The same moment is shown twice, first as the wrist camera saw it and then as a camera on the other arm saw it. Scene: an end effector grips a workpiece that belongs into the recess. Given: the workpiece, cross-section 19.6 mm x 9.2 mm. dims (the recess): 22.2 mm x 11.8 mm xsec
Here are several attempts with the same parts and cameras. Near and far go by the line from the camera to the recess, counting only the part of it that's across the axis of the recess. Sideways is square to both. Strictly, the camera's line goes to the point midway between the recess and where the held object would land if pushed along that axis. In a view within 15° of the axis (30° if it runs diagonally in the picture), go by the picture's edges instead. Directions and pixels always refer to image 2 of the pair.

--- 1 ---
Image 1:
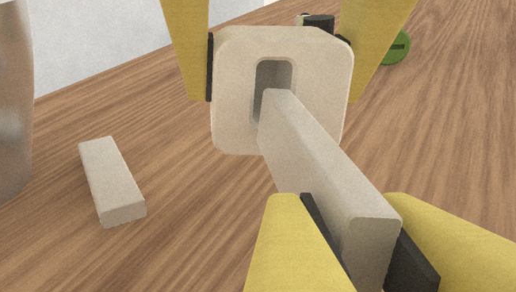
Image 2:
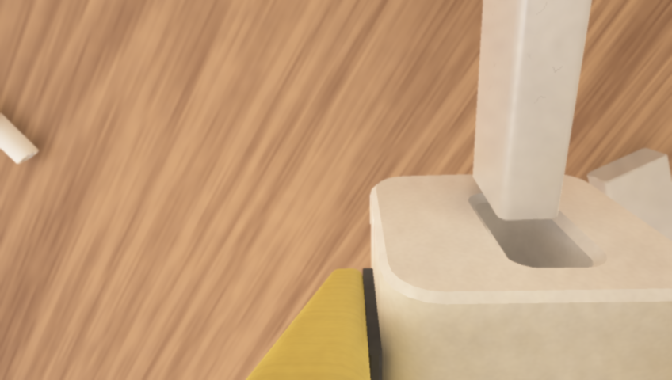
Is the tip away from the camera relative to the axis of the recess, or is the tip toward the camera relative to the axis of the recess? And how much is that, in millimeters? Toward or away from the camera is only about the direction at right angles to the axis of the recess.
Away, 6.3 mm
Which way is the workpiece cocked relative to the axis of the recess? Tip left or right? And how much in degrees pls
Right, 2.3°
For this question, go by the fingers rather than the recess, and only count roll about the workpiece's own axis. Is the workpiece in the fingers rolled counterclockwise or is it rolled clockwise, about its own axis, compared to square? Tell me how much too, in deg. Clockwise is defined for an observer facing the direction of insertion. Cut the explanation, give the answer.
Clockwise, 5.2°

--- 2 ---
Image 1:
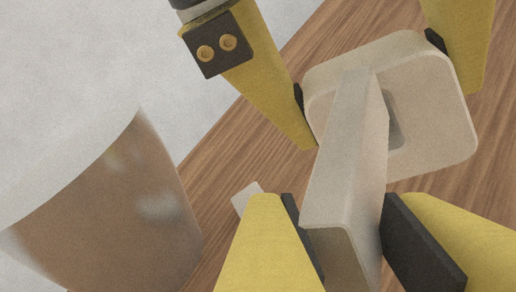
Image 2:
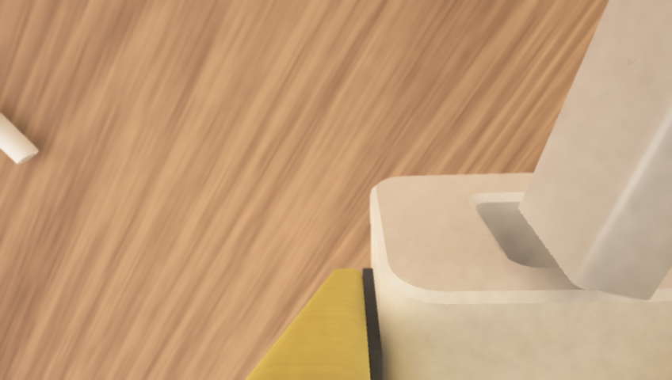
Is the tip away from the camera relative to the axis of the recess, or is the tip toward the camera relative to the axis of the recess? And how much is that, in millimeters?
Toward, 11.4 mm
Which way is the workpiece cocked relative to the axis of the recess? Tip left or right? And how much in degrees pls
Left, 12.0°
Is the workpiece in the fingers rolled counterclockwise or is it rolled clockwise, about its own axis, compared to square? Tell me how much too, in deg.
Counterclockwise, 26.2°

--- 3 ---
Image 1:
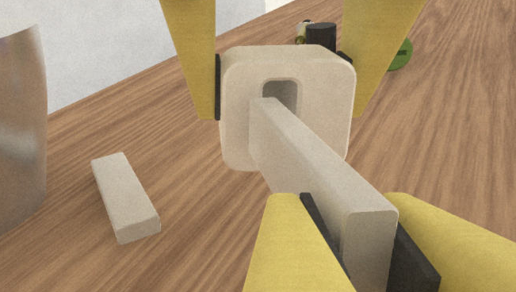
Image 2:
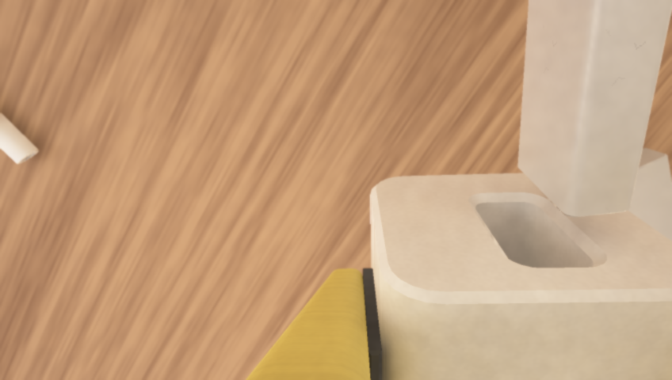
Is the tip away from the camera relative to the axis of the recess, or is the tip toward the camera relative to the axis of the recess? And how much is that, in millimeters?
Away, 5.3 mm
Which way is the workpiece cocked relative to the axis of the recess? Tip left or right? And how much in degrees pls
Right, 3.9°
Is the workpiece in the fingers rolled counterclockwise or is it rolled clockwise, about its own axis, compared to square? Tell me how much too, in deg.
Counterclockwise, 0.1°

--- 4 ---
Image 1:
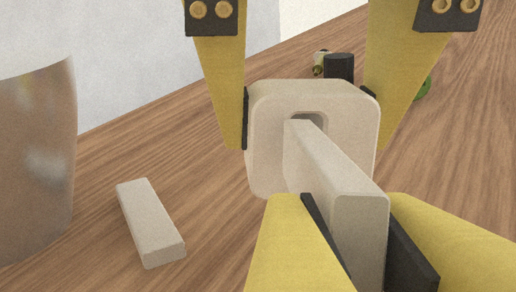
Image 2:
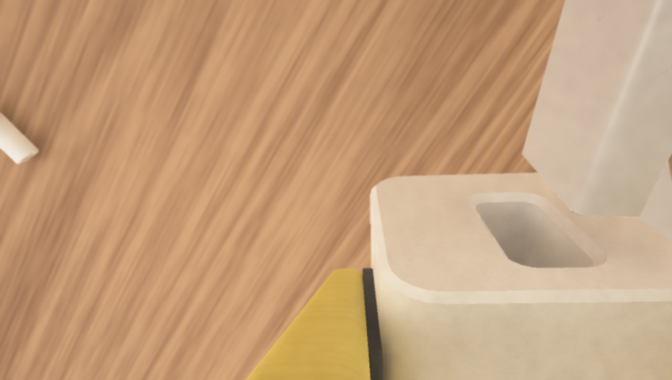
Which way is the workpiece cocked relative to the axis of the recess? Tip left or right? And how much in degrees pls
Left, 6.2°
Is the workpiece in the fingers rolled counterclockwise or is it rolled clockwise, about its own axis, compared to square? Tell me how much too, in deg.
Clockwise, 0.5°

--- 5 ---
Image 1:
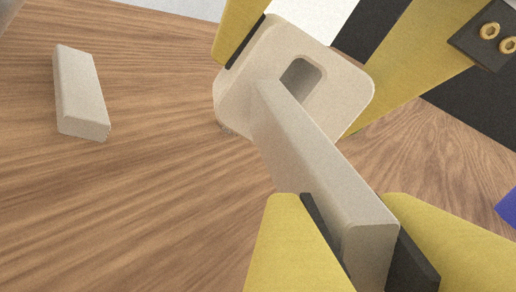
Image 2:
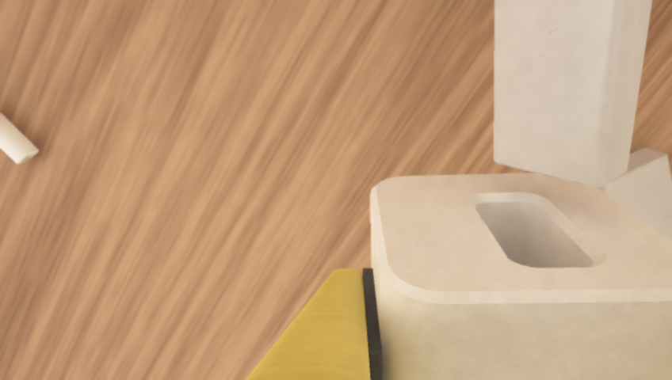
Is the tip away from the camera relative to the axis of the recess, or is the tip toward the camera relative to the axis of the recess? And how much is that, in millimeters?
Away, 10.3 mm
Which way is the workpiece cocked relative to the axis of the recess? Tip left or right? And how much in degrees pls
Right, 5.8°
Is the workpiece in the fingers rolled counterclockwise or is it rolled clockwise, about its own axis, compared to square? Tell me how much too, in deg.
Clockwise, 0.2°

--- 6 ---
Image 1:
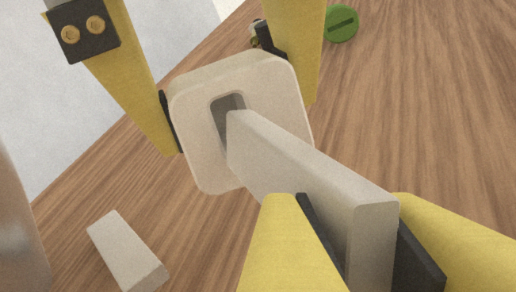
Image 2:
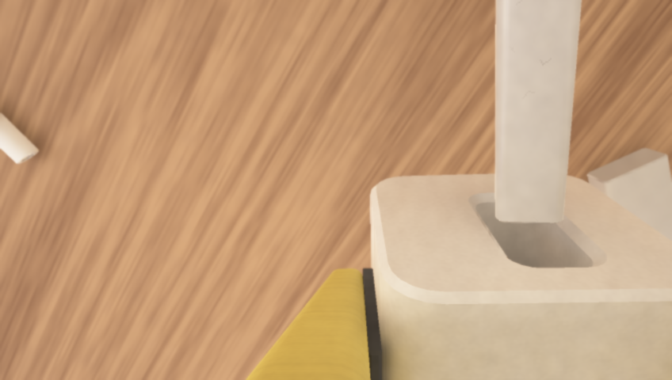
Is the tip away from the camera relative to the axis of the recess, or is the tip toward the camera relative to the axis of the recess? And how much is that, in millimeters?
Away, 2.7 mm
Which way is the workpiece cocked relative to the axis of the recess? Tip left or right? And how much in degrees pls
Right, 6.0°
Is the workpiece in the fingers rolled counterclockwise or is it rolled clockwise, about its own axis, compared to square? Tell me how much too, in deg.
Counterclockwise, 0.7°
